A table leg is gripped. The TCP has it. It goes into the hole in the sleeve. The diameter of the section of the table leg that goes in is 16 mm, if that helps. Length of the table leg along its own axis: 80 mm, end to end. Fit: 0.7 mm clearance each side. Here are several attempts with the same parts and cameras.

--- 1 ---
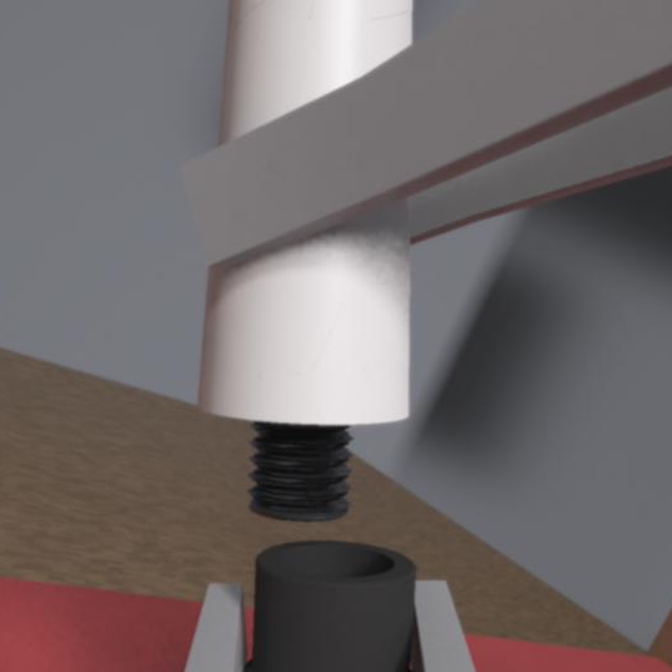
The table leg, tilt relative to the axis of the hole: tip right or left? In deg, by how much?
0.0°
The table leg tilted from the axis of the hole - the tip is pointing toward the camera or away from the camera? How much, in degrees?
0.0°
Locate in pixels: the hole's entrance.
(335, 560)
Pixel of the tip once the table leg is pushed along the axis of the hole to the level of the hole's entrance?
(296, 547)
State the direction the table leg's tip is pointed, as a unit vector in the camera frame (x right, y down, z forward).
[-0.04, 0.99, 0.16]
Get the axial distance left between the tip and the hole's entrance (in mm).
5.8 mm

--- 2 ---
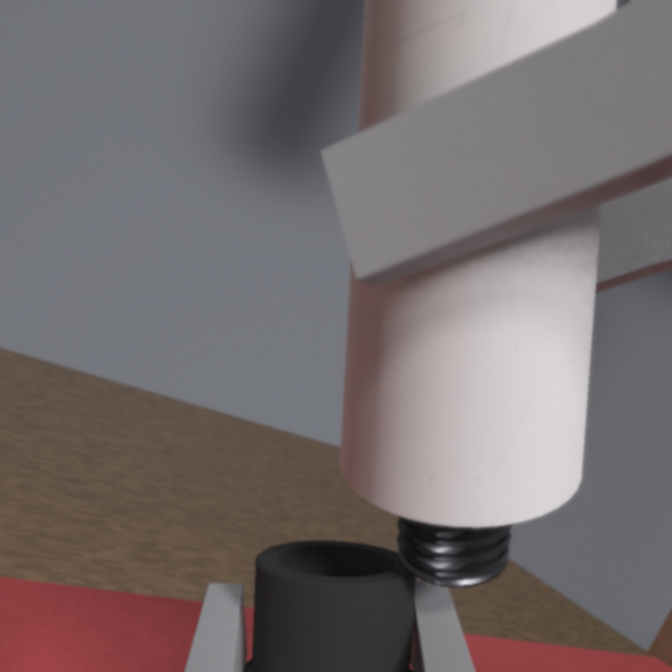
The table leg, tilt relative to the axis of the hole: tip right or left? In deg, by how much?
Right, 1.5°
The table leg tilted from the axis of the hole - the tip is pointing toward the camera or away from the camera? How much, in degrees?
Away, 20.0°
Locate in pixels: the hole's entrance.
(335, 560)
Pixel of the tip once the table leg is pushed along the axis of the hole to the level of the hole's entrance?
(450, 574)
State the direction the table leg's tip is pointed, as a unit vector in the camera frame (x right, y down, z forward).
[0.03, 0.87, 0.48]
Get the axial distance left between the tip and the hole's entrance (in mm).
2.6 mm

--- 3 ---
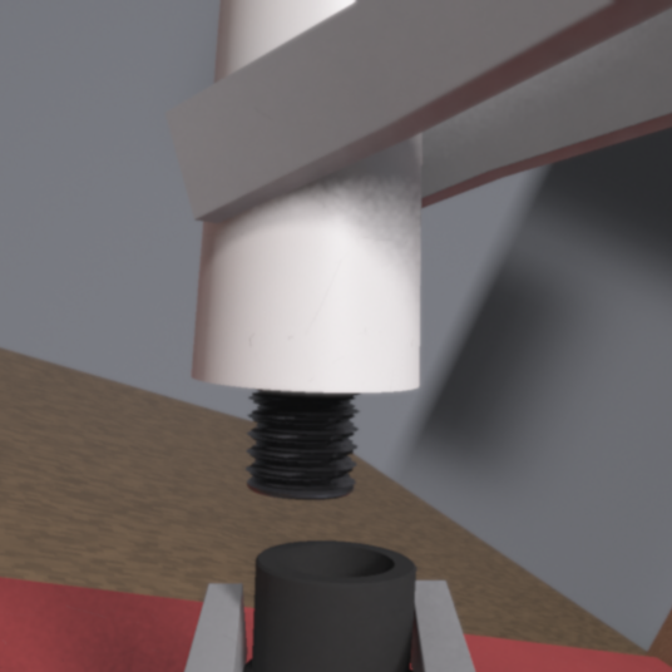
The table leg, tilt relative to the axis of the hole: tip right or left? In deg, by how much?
0.0°
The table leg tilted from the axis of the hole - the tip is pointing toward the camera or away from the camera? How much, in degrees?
0.0°
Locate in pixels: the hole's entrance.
(335, 560)
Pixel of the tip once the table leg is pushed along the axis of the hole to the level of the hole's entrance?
(296, 564)
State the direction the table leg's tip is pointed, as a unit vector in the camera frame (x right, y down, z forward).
[-0.04, 0.99, 0.16]
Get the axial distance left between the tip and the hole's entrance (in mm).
11.1 mm

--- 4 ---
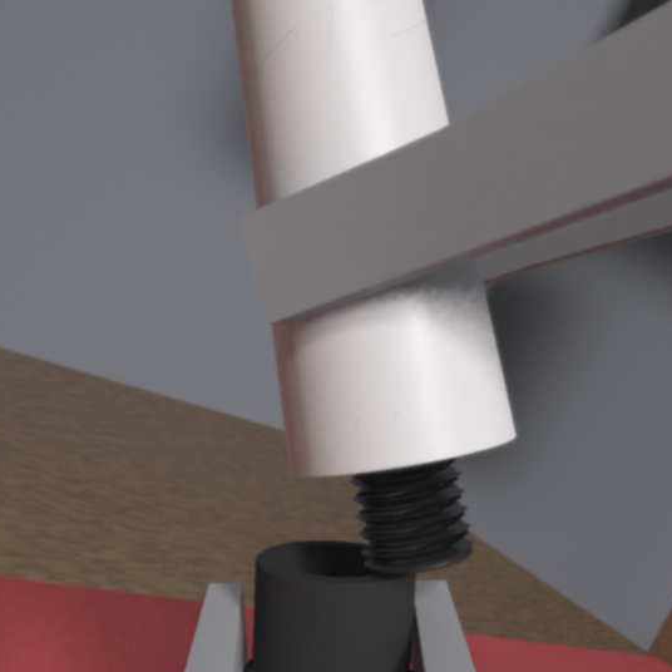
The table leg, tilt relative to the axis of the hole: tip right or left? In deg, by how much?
Right, 12.9°
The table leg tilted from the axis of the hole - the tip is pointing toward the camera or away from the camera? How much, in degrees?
Toward, 3.3°
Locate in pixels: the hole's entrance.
(335, 560)
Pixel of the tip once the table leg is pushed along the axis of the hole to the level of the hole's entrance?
(418, 573)
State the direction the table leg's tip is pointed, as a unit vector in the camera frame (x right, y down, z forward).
[0.18, 0.98, 0.08]
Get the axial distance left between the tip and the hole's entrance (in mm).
1.8 mm

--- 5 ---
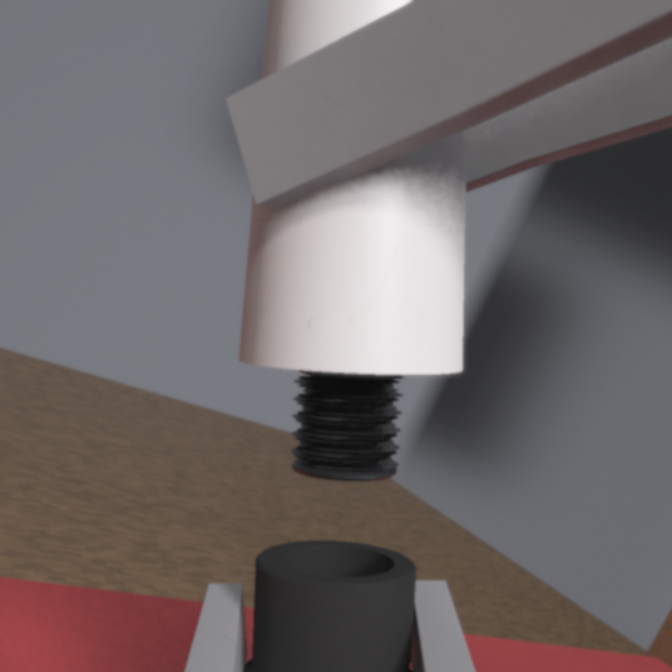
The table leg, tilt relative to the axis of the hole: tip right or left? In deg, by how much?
0.0°
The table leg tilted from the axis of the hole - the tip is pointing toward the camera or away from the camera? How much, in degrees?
Toward, 0.1°
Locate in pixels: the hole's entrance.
(335, 560)
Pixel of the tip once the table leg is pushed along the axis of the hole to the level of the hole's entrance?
(339, 560)
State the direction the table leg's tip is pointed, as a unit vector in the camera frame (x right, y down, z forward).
[-0.04, 0.99, 0.16]
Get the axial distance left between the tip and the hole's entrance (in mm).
13.3 mm

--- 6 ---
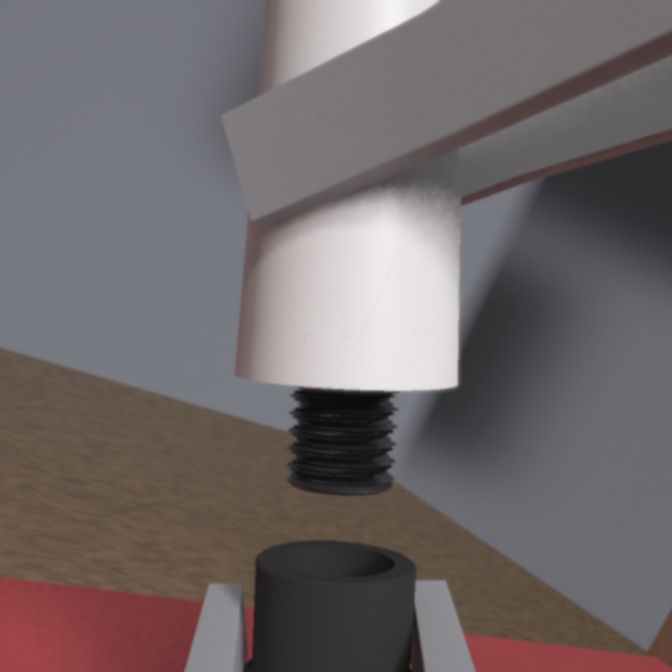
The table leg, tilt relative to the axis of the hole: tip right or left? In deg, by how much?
0.0°
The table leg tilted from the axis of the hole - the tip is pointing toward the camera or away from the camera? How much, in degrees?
0.0°
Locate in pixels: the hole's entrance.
(335, 560)
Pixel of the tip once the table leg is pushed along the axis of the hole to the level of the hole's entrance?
(335, 560)
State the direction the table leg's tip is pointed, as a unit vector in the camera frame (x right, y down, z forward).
[-0.04, 0.99, 0.16]
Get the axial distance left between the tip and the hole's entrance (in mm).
11.3 mm

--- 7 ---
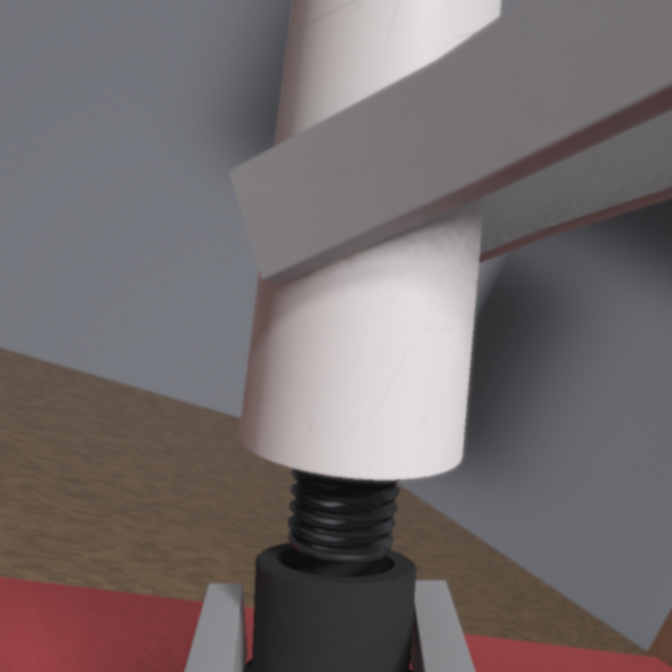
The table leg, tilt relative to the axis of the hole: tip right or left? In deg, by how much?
Left, 2.8°
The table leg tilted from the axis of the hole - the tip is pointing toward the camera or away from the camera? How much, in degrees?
Away, 7.8°
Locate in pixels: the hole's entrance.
(335, 560)
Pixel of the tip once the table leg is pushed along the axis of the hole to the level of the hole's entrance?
(338, 560)
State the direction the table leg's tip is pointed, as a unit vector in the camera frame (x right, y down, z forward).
[-0.08, 0.95, 0.30]
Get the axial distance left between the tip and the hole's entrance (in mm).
2.5 mm

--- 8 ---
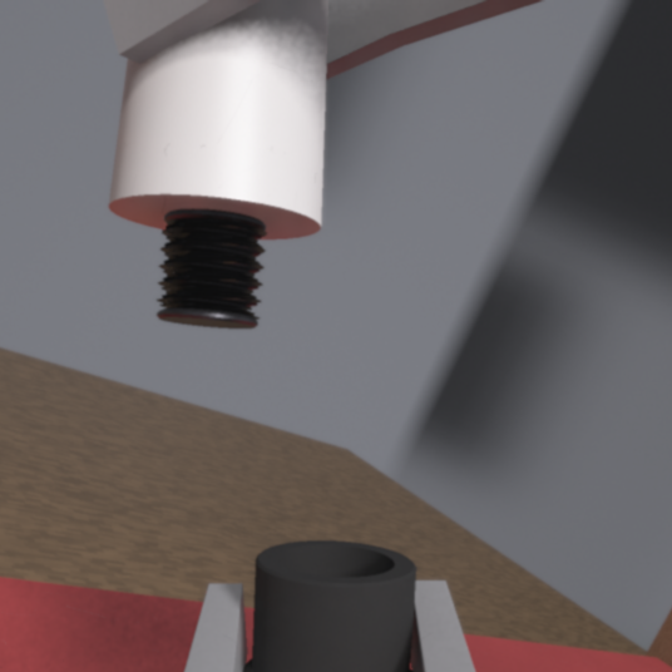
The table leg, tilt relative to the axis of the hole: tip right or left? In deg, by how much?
Left, 2.6°
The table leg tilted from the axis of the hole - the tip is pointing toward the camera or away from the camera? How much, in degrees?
Toward, 6.7°
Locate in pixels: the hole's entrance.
(335, 560)
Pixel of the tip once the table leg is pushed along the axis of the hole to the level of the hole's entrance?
(201, 540)
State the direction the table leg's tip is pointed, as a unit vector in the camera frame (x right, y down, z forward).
[-0.08, 1.00, 0.04]
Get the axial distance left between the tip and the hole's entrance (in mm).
33.7 mm
